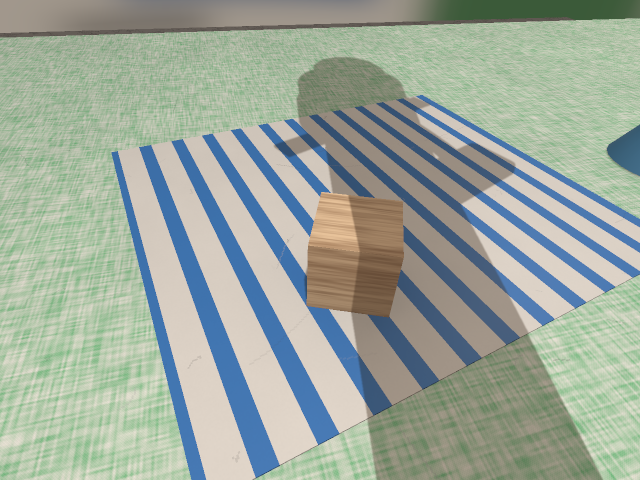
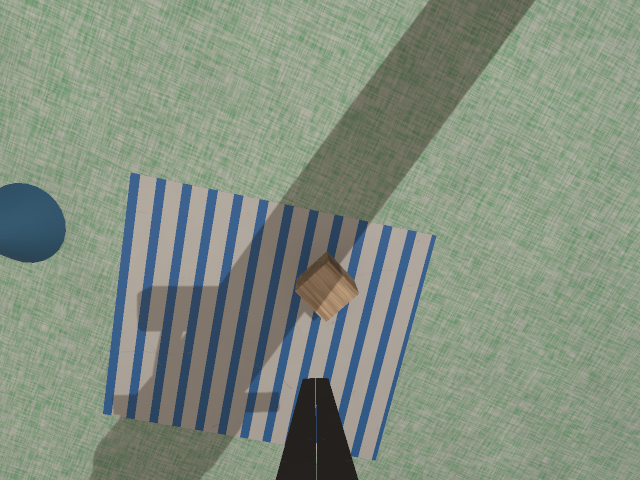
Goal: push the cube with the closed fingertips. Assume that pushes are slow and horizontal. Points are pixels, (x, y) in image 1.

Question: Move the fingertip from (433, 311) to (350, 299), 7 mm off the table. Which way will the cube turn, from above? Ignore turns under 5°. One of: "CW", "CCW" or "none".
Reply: CW
